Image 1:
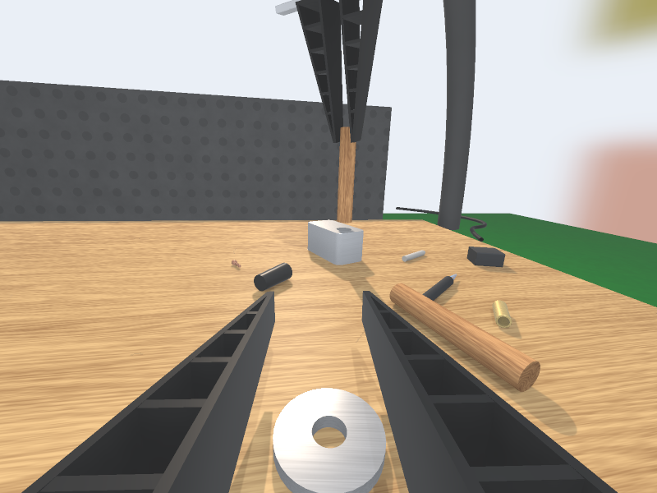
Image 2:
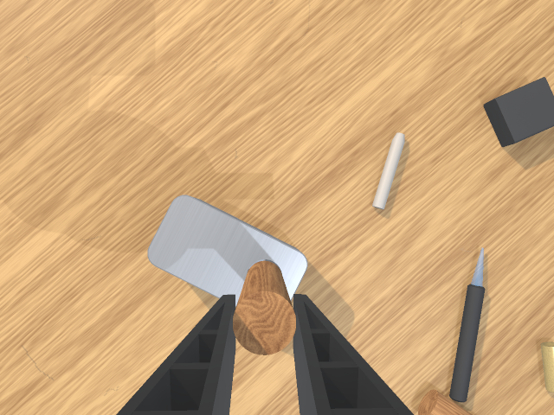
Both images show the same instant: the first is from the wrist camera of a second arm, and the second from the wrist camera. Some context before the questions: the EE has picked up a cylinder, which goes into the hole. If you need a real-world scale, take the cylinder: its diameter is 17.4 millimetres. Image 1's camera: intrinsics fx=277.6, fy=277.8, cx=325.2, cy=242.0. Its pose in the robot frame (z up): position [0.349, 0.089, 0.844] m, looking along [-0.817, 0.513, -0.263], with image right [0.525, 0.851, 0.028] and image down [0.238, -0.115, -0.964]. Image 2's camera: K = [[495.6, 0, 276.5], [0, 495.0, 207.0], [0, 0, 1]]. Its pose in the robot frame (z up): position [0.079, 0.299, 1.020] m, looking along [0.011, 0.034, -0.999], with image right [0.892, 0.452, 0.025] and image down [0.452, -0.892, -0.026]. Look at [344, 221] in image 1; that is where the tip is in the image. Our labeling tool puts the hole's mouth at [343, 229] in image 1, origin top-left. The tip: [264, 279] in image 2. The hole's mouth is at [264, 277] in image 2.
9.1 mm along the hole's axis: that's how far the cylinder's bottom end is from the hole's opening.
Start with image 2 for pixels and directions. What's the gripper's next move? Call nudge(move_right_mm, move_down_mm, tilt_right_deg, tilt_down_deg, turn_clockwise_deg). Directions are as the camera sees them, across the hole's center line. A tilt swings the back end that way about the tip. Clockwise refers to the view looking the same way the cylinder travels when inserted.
nudge(0.0, 0.2, 0, 0, 0)
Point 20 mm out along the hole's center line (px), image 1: [344, 212]
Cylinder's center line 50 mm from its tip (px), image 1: [346, 177]
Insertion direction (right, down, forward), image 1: [-0.03, 0.96, 0.26]
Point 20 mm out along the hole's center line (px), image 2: [264, 282]
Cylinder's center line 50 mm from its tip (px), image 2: [264, 294]
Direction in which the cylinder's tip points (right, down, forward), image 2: [-0.03, 0.03, 1.00]
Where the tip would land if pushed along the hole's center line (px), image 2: [264, 276]
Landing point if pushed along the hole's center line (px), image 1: [343, 229]
